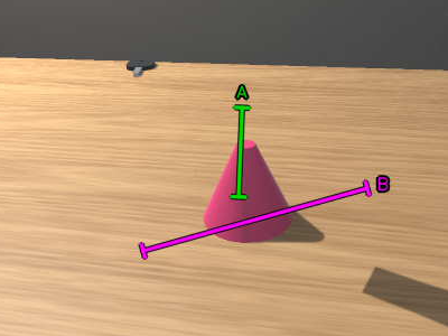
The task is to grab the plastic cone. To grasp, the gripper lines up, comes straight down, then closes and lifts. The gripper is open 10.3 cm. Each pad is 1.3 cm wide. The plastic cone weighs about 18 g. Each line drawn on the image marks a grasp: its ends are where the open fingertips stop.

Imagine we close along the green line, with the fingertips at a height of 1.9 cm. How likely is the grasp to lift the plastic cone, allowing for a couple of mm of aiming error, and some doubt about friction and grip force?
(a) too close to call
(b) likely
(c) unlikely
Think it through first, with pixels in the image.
Open fingertips: (242, 107) and (238, 196)
Way in: clear.
The fingers overlap it by 1.8 cm from their tips.
Width at the pads: 2.3 cm
Once gripped, the pads press on it about 25° from head-on.
Weight: about 18 g
Center of mass: (247, 194), 0.3 cm horizontally from the middle of where it's gripped
The pads can hold that.
Answer: b
